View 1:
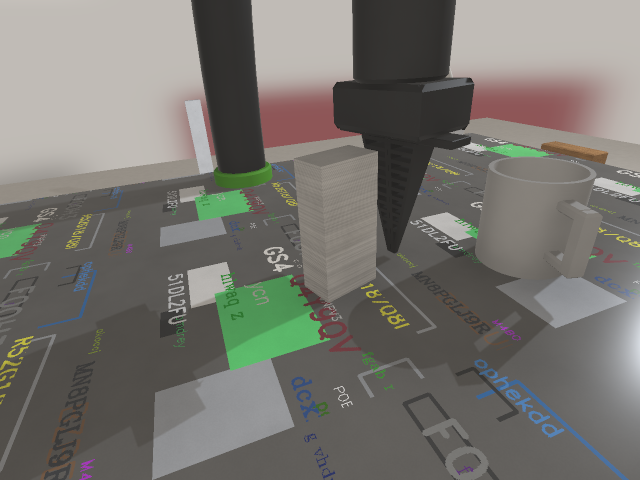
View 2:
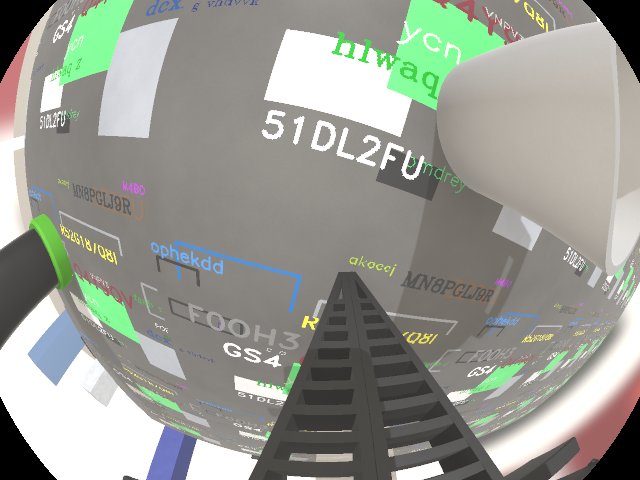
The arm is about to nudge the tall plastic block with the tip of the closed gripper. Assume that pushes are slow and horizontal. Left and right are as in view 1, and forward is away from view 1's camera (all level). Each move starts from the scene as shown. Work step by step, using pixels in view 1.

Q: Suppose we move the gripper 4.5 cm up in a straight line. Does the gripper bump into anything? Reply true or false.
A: Path of the gripper's tip: (392, 251) to (394, 206)
Height above the table: 0.4 cm to 5.0 cm
Nothing is in the way.
Answer: false

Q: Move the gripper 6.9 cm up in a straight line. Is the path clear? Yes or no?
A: Path of the gripper's tip: (392, 251) to (395, 180)
Height above the table: 0.4 cm to 7.4 cm
Nothing is in the way.
Answer: Yes

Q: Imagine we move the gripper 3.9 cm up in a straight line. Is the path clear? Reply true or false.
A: Path of the gripper's tip: (392, 251) to (394, 212)
Height above the table: 0.4 cm to 4.3 cm
Nothing is in the way.
Answer: true
